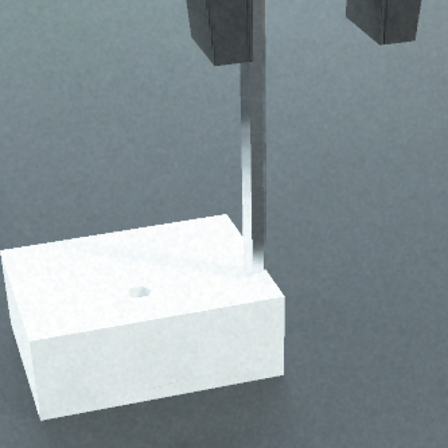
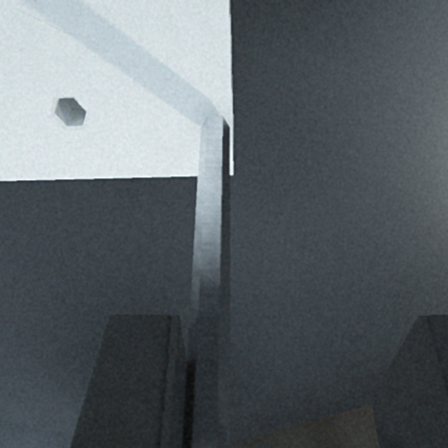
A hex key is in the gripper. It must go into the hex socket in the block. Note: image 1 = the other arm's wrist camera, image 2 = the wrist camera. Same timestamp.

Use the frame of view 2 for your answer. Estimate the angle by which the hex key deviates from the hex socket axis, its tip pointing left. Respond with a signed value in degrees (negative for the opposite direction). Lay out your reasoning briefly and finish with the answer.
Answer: Tip at (215, 126)
50 mm back along its center line: (210, 308)
If it were straight, that would be at (210, 308)
The difference has a component of 0.0 px right
At about 6.14 px/mm, that's 0.0 / 6.14 = 0.0 mm
Its rear end leans asin(0.0 / 50) = 0° that way
So: 0
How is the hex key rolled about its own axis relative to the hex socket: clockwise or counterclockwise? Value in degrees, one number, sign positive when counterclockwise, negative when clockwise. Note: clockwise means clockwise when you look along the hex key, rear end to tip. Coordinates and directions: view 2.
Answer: -2
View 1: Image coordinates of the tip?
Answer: (255, 268)
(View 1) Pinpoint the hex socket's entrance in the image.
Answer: (138, 290)
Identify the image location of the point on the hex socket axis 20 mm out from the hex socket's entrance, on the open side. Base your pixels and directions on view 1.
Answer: (133, 221)
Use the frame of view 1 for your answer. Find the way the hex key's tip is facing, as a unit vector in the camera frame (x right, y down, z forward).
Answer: [0.05, 0.81, 0.58]
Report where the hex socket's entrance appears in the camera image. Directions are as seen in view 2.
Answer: (69, 114)
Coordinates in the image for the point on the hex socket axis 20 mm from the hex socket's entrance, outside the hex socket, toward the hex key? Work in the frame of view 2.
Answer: (50, 172)
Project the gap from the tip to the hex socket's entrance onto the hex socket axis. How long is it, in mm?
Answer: 2.0 mm
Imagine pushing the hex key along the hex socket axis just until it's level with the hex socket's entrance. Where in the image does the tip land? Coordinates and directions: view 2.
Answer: (215, 121)
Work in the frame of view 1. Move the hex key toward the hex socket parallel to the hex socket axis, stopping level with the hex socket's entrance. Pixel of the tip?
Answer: (255, 275)
